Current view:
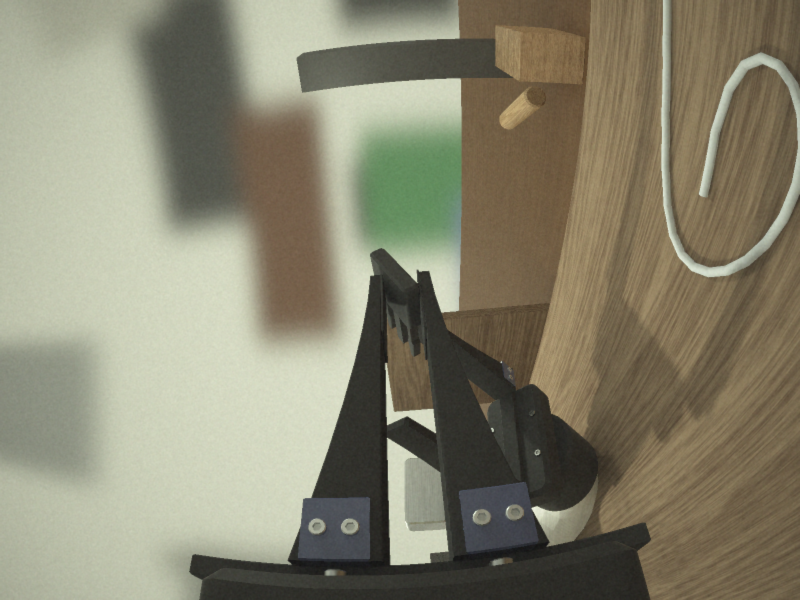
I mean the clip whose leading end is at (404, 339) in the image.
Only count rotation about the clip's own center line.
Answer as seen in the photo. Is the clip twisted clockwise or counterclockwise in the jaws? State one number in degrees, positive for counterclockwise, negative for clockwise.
27

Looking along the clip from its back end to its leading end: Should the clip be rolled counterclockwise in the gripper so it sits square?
no

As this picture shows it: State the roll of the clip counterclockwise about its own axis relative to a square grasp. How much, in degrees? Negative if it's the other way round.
27

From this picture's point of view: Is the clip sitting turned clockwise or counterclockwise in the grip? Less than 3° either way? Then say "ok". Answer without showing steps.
counterclockwise
